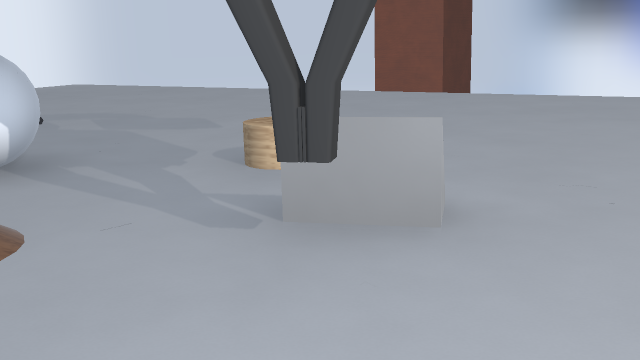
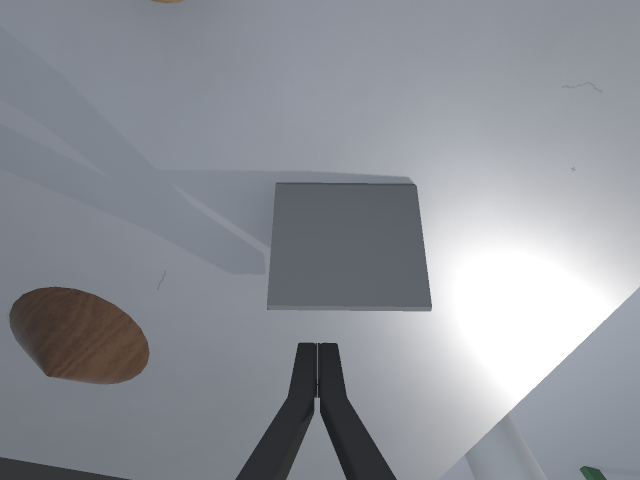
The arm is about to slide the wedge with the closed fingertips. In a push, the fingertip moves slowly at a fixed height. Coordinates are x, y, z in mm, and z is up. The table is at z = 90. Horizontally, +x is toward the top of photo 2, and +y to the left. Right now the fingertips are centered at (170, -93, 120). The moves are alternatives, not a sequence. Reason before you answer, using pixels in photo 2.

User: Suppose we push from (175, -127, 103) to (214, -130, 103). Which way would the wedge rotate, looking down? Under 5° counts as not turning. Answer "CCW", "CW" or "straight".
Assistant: Center of mass: (345, 246)
Path: (388, 316) to (407, 244)
Looking along the push, its line passes 26 mm right of the center of mass.
Pushing on the right turns it counterclockwise.
Answer: CCW

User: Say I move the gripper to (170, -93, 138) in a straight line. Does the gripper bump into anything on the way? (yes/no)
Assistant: Path of the gripper's tip: (317, 352) to (317, 389)
Height above the table: 30 mm to 48 mm
Nothing is in the way.
Answer: no

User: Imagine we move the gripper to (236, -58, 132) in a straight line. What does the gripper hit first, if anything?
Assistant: Path of the gripper's tip: (317, 352) to (198, 221)
Height above the table: 30 mm to 42 mm
After 30 mm, a finger hits the wedge at (280, 301).
Answer: The wedge
